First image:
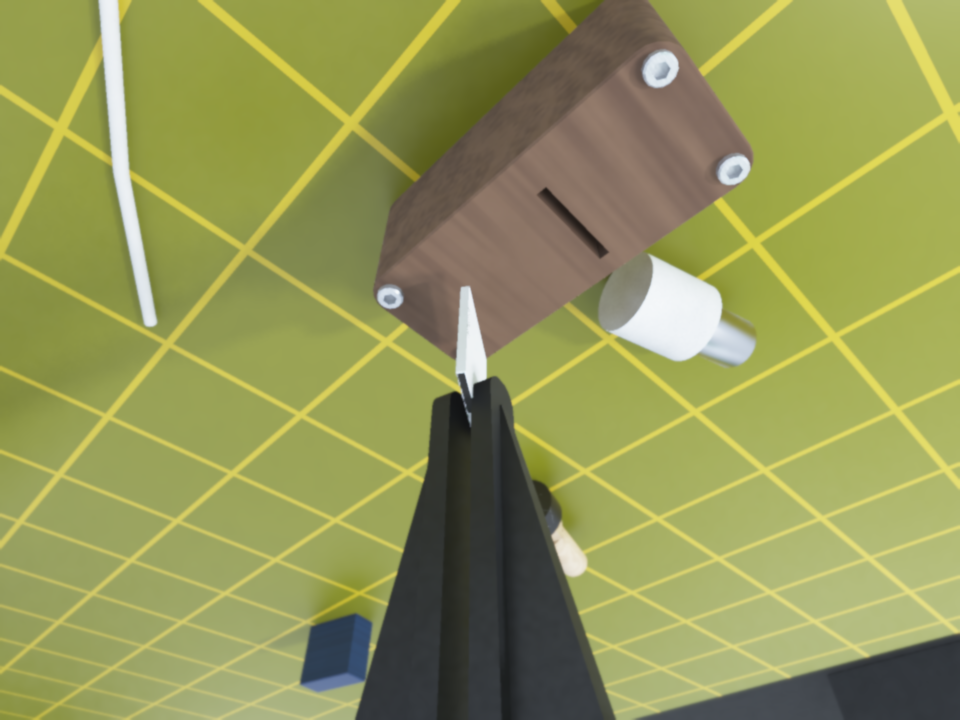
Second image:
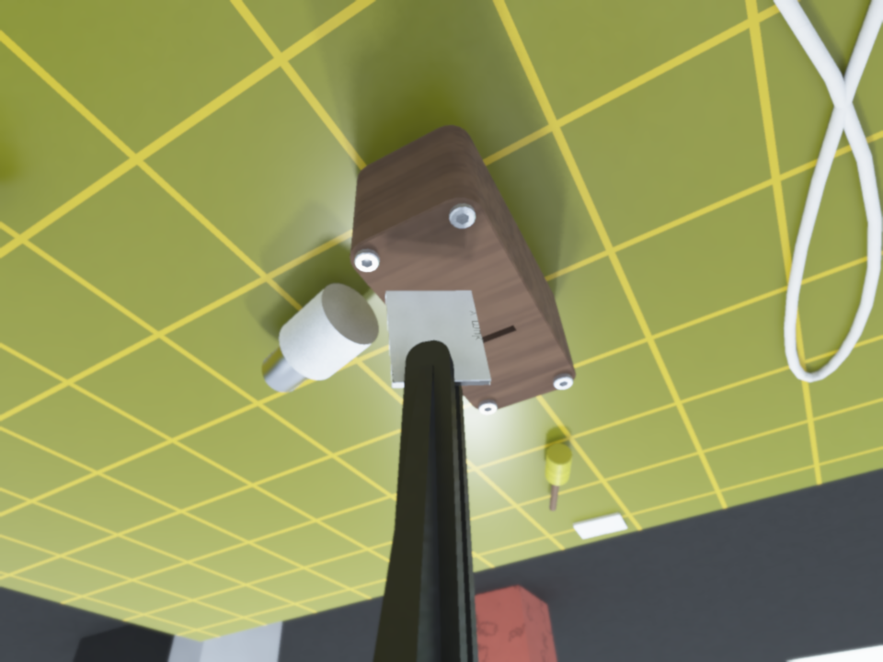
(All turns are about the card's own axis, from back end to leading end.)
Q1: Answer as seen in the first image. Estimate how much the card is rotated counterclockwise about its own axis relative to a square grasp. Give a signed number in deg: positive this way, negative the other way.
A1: -19
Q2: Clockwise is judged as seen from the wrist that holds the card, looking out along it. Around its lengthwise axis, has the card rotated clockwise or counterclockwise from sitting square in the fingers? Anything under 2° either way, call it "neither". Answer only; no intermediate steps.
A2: clockwise
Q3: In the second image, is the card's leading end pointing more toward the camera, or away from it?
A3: away
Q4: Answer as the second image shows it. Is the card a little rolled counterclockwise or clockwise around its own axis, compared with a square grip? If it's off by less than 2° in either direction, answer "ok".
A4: clockwise
